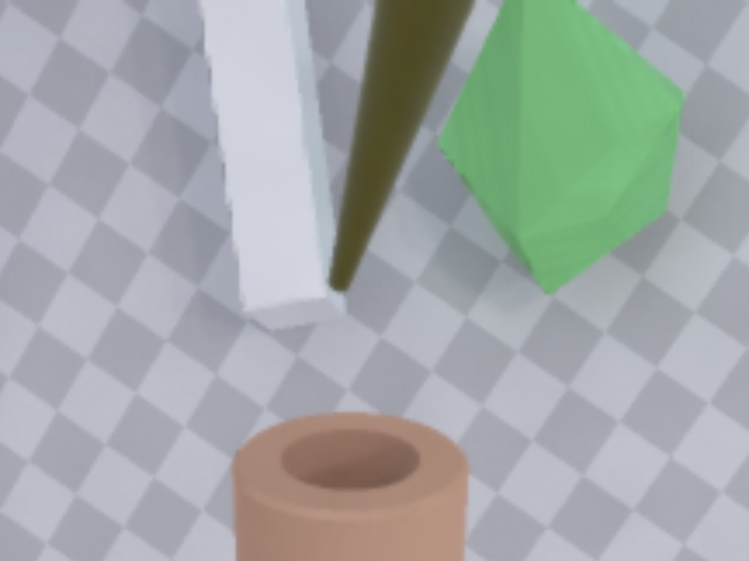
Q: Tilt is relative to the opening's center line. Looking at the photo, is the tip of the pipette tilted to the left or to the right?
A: To the left.
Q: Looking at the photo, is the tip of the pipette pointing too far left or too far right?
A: It's pointing too far left.
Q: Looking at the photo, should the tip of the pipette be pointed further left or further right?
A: It should be pointed further right.
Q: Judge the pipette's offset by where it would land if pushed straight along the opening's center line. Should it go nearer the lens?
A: No
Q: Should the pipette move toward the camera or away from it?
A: away
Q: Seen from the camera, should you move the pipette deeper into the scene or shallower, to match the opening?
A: Deeper
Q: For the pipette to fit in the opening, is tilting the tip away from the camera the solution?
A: No
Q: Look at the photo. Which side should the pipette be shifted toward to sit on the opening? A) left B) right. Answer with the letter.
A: B
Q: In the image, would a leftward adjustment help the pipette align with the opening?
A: No
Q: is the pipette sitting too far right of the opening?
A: no
